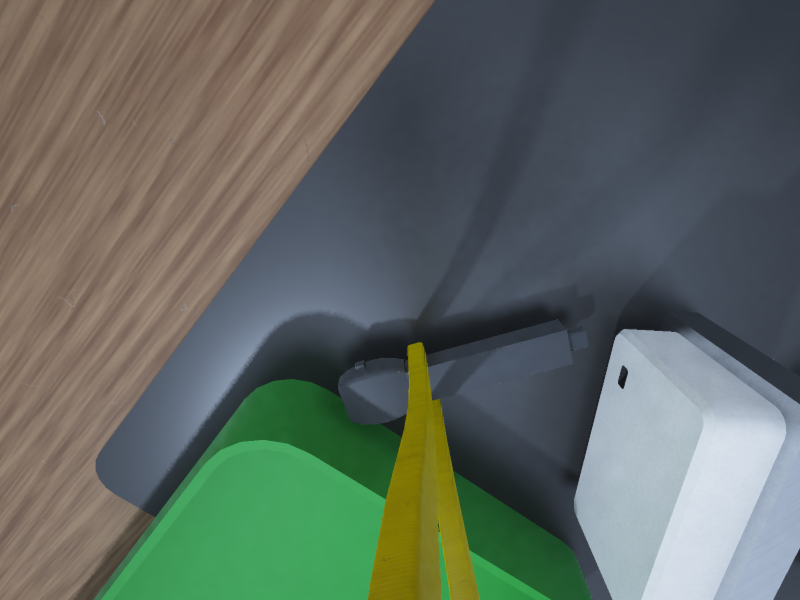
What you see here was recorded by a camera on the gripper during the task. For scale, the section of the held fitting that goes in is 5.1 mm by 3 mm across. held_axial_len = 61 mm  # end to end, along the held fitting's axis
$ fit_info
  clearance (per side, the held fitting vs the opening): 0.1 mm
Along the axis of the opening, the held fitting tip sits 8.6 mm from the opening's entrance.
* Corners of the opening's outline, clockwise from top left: (622, 363), (628, 370), (623, 390), (617, 383)
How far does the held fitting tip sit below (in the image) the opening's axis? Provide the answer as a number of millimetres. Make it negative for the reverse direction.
-9.2
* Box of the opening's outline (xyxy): [617, 363, 628, 390]
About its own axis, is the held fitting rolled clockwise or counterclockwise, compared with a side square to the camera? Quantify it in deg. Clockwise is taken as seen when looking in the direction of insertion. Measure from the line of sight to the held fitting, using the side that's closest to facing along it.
30.6° clockwise
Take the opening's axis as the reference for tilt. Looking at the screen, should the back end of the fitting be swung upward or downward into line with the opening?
upward
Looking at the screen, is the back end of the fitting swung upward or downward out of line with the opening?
downward
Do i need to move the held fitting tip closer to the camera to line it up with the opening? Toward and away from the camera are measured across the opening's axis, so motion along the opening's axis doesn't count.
Yes
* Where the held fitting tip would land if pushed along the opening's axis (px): (620, 338)
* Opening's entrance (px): (622, 377)
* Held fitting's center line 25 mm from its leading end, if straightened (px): (482, 330)
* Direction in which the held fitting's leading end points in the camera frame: [0.96, -0.27, -0.09]
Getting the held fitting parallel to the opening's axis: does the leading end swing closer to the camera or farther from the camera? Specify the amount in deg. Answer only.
7.7° farther
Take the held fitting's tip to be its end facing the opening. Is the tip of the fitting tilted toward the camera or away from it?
toward
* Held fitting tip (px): (585, 336)
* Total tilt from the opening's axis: 20.0°
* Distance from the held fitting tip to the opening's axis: 9.3 mm
